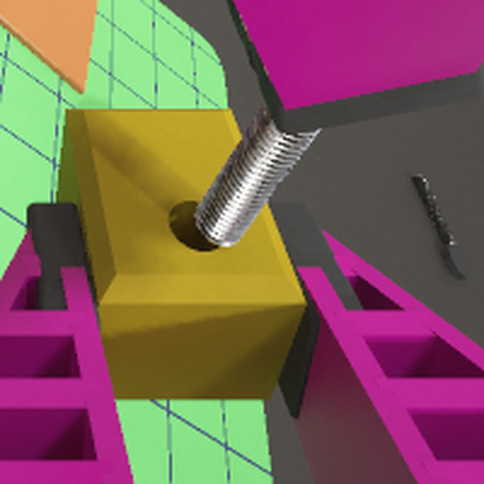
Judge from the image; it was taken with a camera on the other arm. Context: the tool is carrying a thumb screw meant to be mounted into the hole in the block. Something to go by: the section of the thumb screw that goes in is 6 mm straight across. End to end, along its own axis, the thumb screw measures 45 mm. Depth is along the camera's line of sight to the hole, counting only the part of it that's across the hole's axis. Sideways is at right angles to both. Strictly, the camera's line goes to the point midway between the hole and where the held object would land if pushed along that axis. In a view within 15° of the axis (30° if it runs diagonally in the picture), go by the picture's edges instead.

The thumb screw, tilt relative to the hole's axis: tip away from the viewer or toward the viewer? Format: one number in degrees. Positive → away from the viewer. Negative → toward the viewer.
3
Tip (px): [217, 223]
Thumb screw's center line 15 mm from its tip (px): [262, 158]
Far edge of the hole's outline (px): [203, 203]
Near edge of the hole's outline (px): [191, 248]
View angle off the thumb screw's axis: 36°
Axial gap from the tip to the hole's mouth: 1 mm
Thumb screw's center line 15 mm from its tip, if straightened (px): [238, 142]
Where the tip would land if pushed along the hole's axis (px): [215, 229]
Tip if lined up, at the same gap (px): [198, 220]
